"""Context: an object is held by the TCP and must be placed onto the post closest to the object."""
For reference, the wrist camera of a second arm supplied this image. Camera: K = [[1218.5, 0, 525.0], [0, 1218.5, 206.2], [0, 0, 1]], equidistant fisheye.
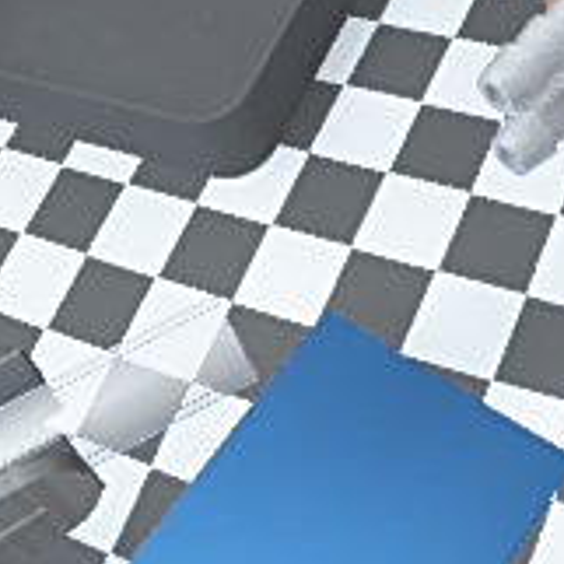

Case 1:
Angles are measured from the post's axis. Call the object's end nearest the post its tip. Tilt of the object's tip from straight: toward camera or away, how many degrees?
Toward, 3.6°
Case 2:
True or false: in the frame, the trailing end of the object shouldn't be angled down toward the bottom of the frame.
False
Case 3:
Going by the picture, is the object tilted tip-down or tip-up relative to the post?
tip-down
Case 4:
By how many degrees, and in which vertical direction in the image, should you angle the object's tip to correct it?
15.7° up
